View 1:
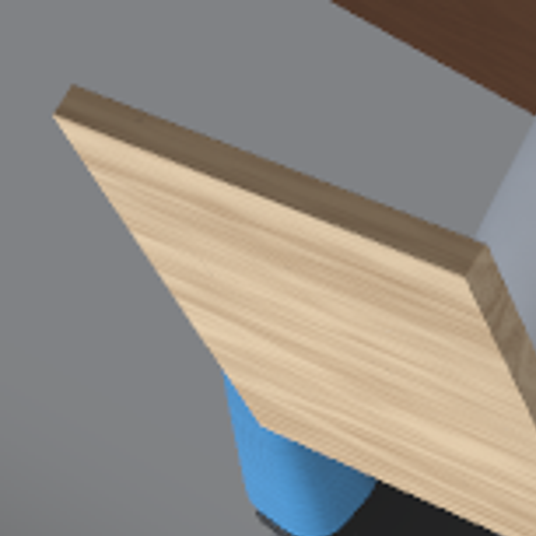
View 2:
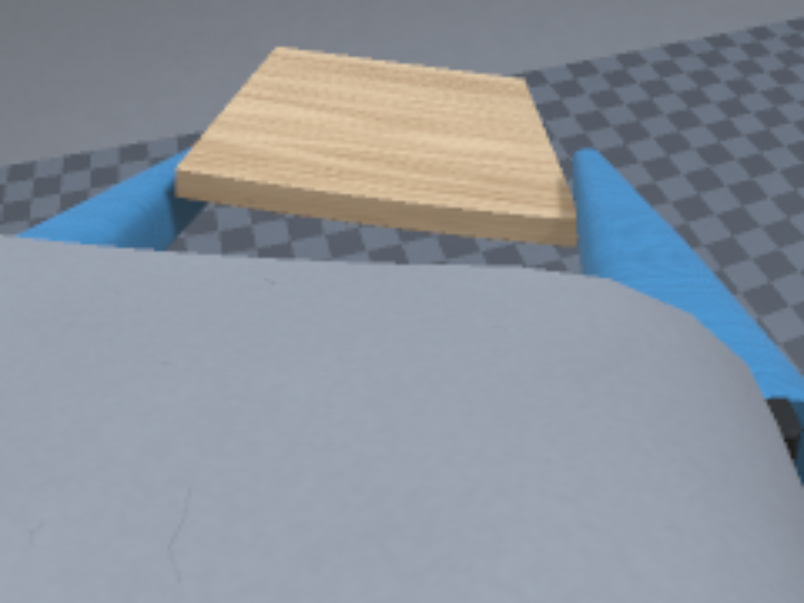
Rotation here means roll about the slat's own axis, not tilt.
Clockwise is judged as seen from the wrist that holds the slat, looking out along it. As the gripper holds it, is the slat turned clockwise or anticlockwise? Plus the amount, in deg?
Clockwise, 9.0 deg
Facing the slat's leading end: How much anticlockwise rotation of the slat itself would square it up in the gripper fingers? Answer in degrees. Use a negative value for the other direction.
-9.0
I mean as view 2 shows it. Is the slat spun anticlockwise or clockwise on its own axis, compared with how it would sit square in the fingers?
Clockwise
